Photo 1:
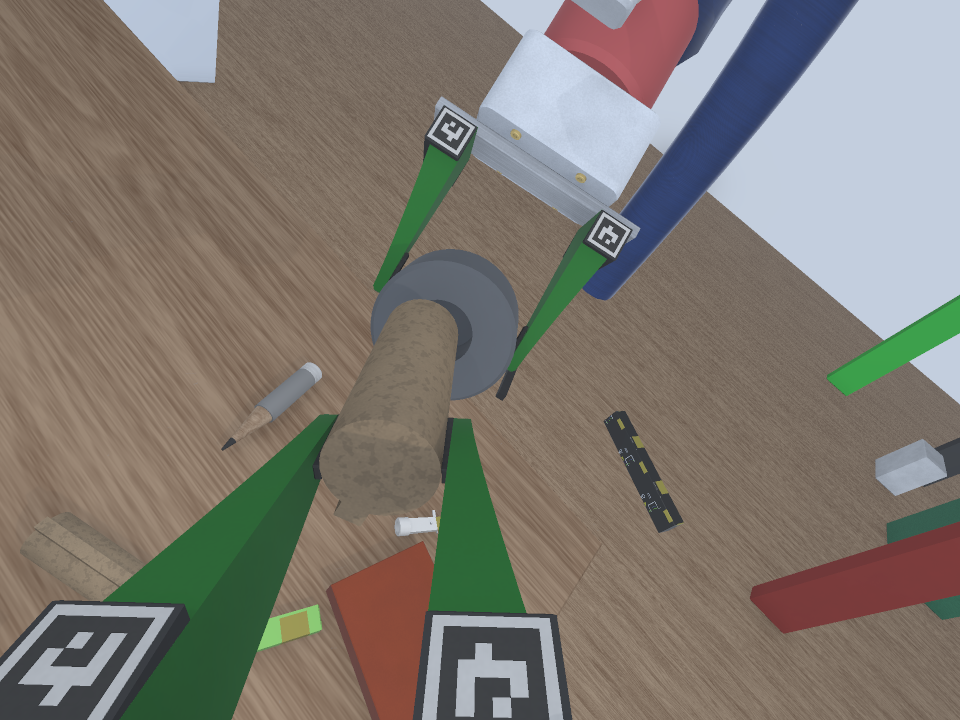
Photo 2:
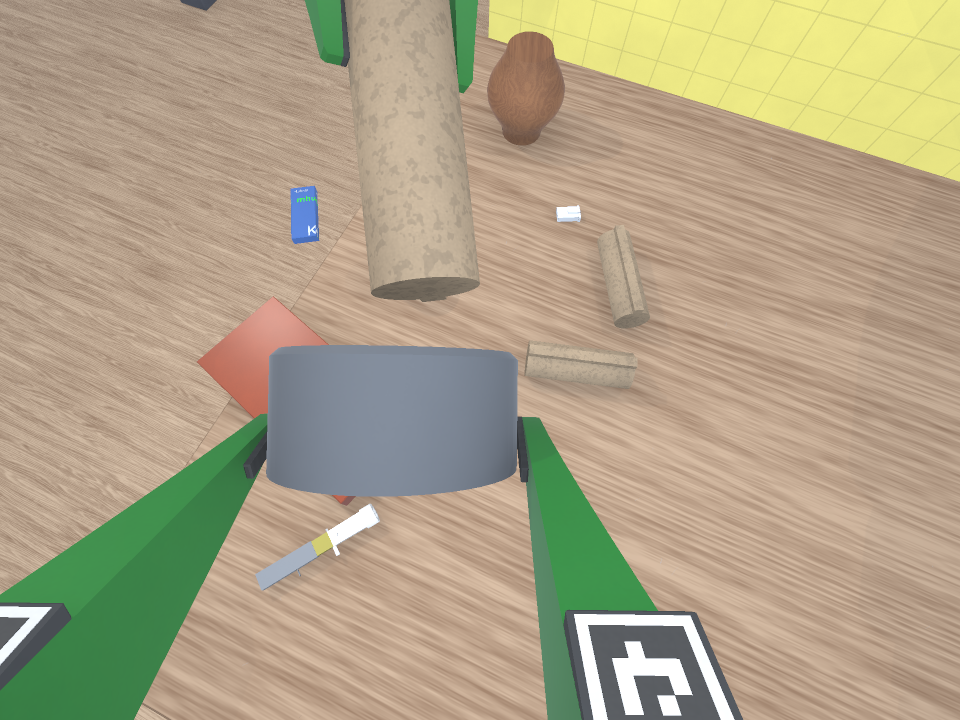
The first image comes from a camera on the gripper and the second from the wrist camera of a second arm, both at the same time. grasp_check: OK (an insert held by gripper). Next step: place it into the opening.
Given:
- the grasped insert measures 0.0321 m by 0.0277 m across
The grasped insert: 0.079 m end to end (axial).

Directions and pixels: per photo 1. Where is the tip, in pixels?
[421, 333]
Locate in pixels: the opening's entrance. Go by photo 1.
[438, 332]
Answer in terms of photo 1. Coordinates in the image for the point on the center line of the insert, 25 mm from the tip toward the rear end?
[412, 363]
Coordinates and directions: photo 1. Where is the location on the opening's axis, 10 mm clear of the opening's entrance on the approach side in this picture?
[433, 341]
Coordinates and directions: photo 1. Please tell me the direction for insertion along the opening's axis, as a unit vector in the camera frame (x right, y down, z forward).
[0.11, -0.38, 0.92]
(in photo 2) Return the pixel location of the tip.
[426, 289]
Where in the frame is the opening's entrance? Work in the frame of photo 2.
[405, 352]
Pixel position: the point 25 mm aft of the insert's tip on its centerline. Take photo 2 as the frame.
[416, 193]
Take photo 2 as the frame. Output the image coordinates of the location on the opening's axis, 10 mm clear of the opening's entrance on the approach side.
[406, 313]
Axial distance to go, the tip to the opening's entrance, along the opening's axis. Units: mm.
15.9 mm
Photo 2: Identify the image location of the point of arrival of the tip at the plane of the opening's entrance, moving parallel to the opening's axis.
[425, 351]
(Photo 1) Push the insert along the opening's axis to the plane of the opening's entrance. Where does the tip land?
[430, 321]
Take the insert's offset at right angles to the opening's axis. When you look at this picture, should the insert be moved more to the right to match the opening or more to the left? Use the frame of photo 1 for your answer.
right
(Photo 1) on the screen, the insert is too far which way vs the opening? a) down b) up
b
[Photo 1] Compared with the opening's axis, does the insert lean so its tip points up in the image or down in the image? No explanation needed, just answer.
up
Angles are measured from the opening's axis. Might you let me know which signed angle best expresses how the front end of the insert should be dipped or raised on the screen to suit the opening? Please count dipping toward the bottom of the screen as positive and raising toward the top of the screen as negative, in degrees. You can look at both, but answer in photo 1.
+4°
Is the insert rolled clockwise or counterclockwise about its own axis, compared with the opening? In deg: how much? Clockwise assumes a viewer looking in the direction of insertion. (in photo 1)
1° clockwise
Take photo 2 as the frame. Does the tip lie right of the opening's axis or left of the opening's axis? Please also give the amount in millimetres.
4.9 mm right
